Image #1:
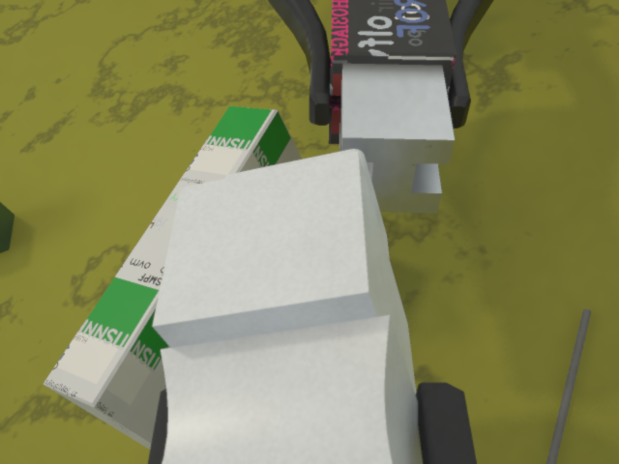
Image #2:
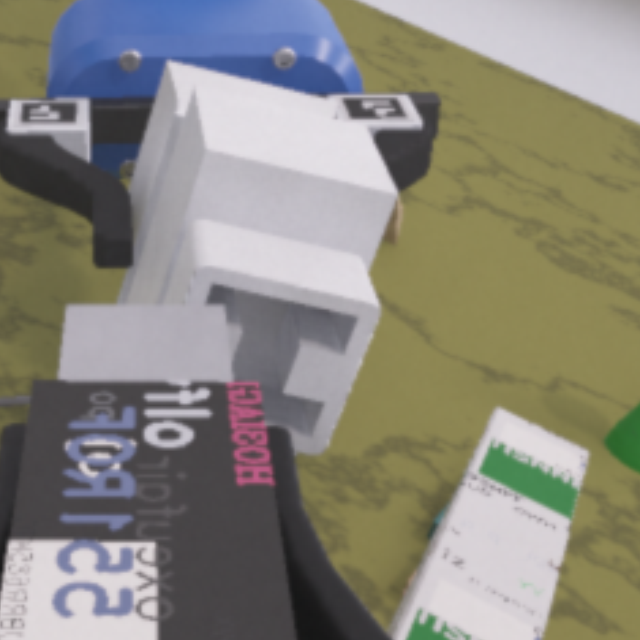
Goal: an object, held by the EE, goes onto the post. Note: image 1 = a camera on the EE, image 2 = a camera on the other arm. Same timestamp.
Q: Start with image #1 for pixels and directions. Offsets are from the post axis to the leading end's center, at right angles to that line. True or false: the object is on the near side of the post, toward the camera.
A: False

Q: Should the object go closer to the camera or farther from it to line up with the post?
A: Closer

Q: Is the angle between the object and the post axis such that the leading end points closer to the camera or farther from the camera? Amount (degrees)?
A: 2° farther

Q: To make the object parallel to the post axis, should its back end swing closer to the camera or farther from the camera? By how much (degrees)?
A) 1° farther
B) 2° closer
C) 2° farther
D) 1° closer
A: C

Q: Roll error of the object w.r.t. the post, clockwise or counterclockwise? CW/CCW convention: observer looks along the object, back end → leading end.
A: Counterclockwise

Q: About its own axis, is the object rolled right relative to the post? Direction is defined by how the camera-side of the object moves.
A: No

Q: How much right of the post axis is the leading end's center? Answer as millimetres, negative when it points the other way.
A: -18.0

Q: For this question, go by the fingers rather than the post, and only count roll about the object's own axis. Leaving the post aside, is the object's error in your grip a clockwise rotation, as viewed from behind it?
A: No

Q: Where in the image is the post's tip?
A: [392, 178]

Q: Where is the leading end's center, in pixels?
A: [309, 209]

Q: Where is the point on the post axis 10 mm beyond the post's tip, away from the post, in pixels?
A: [395, 212]

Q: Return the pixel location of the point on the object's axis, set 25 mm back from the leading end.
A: [309, 307]

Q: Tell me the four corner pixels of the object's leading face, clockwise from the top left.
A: [220, 175], [362, 145], [388, 240], [266, 262]

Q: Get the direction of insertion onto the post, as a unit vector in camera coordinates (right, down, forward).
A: [0.03, -0.77, 0.63]

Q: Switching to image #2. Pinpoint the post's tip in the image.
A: [145, 373]

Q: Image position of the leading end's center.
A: [262, 363]

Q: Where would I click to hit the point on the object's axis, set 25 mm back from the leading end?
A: [246, 283]

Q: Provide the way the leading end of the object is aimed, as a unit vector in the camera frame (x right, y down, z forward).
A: [-0.02, 0.41, -0.91]

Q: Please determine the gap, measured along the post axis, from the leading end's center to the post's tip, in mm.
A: 7.6

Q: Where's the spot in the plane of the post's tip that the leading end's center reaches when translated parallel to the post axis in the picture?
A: [266, 389]

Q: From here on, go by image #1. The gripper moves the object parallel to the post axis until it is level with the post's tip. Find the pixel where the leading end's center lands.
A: [310, 184]
